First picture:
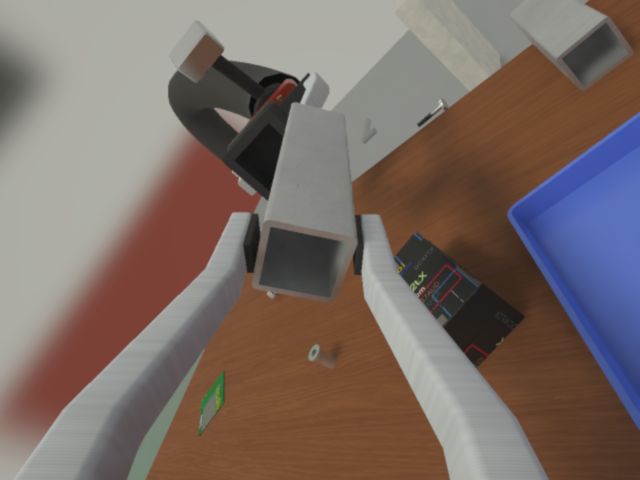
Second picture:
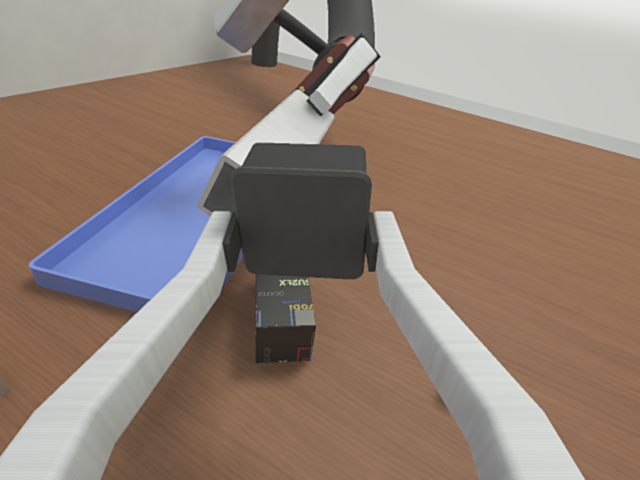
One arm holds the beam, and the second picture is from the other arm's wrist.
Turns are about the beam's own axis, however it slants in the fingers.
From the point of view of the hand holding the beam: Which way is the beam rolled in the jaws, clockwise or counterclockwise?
clockwise
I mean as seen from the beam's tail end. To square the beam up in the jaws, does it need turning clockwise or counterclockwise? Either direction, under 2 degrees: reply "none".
counterclockwise
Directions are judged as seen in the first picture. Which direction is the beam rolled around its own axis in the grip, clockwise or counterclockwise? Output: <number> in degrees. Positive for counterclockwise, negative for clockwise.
-13.2
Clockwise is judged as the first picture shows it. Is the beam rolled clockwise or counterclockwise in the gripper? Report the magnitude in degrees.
13.2 degrees clockwise
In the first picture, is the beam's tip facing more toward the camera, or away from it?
away
